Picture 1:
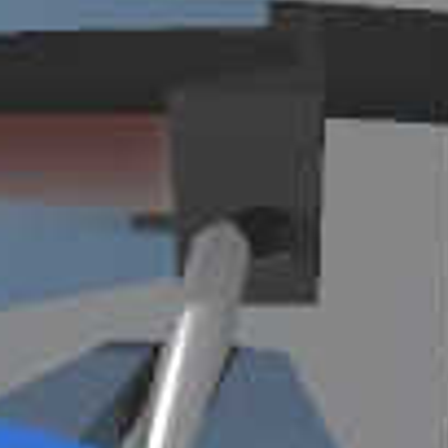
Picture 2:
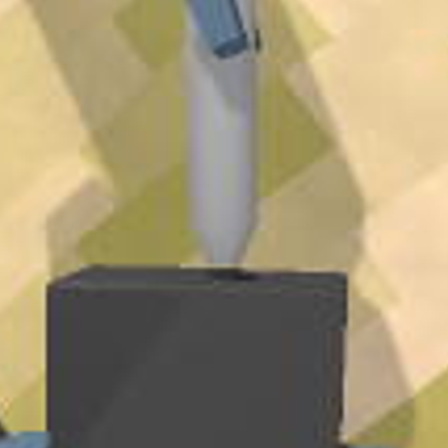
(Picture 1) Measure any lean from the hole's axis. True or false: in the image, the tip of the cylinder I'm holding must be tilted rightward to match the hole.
False

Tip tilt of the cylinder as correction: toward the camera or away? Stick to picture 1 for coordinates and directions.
As correction, the tip should be tilted 2° toward the camera.

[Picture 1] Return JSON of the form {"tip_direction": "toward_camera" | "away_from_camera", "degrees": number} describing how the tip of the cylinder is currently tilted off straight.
{"tip_direction": "away_from_camera", "degrees": 2}

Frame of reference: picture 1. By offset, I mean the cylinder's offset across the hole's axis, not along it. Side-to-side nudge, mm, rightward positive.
6 mm

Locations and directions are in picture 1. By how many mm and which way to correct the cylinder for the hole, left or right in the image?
6 mm right

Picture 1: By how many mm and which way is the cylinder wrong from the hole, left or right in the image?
6 mm left

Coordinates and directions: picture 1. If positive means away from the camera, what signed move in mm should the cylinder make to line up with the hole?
+2 mm

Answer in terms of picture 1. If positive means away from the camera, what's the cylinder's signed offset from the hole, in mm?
-2 mm

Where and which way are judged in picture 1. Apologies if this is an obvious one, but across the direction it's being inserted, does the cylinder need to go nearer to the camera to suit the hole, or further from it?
further
